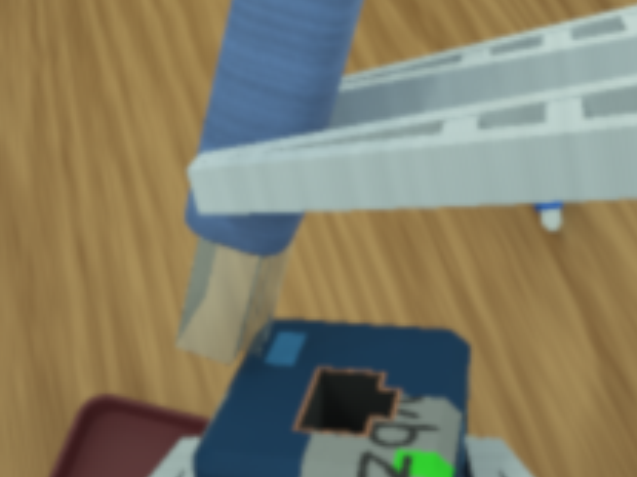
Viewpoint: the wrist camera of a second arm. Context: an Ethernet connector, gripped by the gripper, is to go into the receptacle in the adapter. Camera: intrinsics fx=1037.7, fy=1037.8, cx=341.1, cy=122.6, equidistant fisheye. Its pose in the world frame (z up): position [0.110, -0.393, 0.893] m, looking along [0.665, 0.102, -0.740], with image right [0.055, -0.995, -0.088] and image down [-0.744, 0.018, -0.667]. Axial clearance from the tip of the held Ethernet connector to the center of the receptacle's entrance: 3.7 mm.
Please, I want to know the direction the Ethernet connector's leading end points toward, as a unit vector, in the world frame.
[-0.42, 0.30, -0.85]
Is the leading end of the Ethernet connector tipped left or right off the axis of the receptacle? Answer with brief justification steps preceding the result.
Leading end at [218, 330]
30 mm back along its center line: [276, 92]
If it were straight, that would be at [200, 74]
The difference has a component of 75.9 px right
At about 9.77 px/mm, that's 75.9 / 9.77 = 7.8 mm
Its rear end leans asin(7.8 / 30) = 15° that way, so its leading end points left
Answer: Left
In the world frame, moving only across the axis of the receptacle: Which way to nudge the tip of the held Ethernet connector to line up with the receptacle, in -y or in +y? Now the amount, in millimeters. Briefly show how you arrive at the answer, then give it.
Move right ≈ 13.2 mm, along [0.14, -0.98, -0.11]
Move away from the camera ≈ -10.3 mm, along [0.85, 0.17, -0.50]
y: 13.2 × -0.98 + -10.3 × 0.17 = -14.7 mm
Answer: 14.7 mm -y
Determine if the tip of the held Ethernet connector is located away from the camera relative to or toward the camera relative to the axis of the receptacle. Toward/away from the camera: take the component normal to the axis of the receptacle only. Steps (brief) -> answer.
Leading end at [218, 330], receptacle at [341, 400]
Gap along the axis ≈ 3.7 mm
Pushed straight in, it lands at [220, 358]
Its miss has a component of 48.4 px away from the camera
Scale that way ≈ 4.68 px/mm
Offset = 48.4 / 4.68 = 10.3 mm
Answer: Away
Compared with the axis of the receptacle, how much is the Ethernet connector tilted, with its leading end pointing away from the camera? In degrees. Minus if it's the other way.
+7
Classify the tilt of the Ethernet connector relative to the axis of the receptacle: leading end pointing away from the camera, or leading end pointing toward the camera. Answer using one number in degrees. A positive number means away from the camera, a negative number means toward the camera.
+7
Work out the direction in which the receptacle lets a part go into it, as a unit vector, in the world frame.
[-0.51, 0.03, -0.86]
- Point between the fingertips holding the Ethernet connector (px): [227, 151]
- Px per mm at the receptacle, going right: 9.4
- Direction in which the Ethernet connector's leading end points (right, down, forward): [-0.25, 0.89, 0.38]
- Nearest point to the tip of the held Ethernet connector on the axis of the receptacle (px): [340, 371]
